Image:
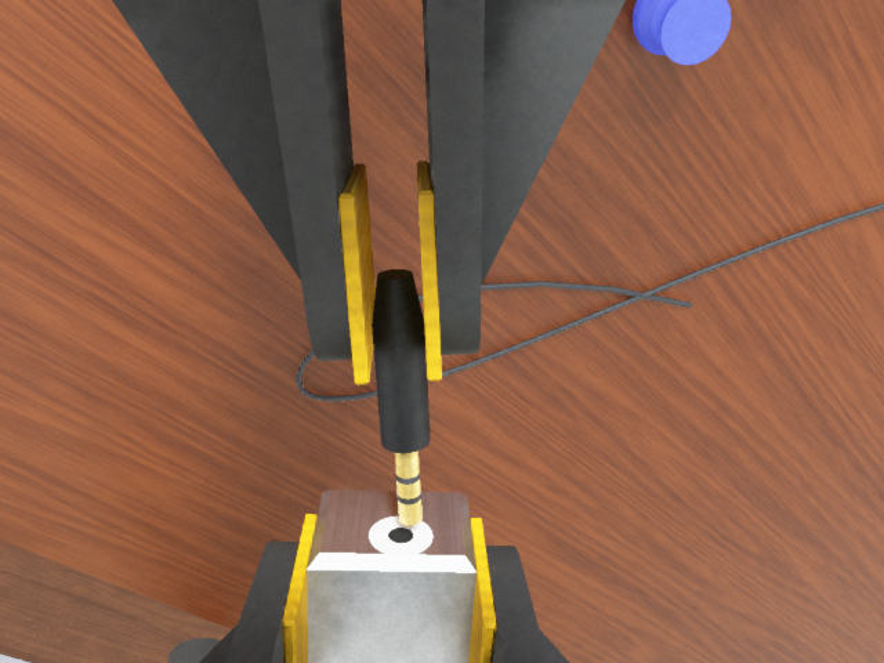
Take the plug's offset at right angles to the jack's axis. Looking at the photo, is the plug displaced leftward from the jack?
No
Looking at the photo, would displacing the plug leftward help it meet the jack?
Yes
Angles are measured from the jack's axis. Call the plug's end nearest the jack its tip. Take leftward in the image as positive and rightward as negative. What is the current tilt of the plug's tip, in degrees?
-5°
